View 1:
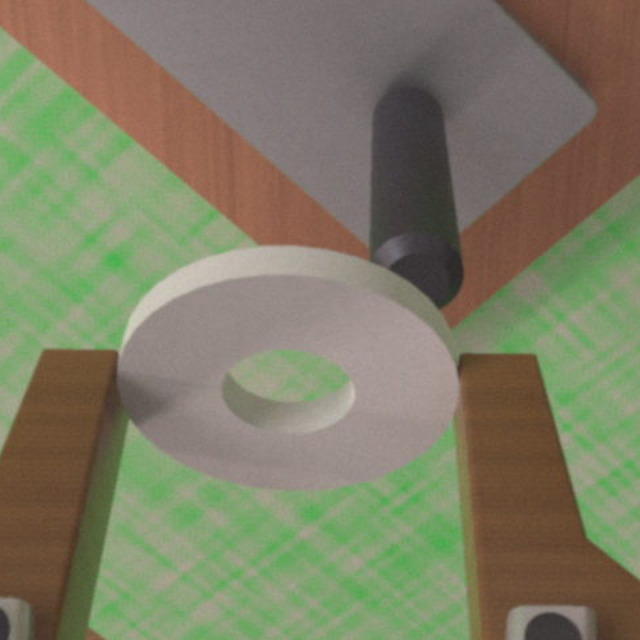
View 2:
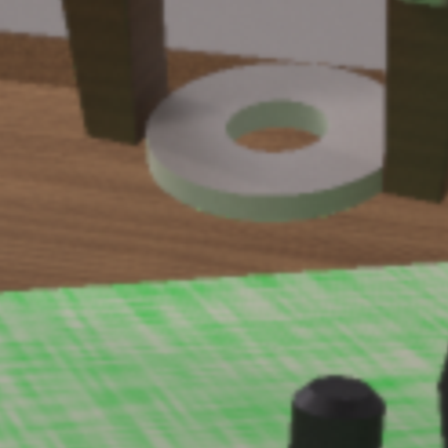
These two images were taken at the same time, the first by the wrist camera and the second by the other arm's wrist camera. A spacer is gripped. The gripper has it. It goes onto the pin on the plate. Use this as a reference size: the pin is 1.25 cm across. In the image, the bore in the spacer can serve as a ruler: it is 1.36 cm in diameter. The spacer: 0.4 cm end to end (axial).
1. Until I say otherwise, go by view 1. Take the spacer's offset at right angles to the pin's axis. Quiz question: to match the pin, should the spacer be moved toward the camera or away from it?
Away from it
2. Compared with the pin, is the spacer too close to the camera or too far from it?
Too close
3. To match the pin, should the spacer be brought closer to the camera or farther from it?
Farther
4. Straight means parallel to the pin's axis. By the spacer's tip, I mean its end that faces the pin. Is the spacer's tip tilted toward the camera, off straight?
Yes.
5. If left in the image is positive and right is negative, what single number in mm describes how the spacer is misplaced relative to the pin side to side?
+14.4 mm
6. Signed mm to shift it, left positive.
-14.4 mm
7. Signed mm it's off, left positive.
14.4 mm
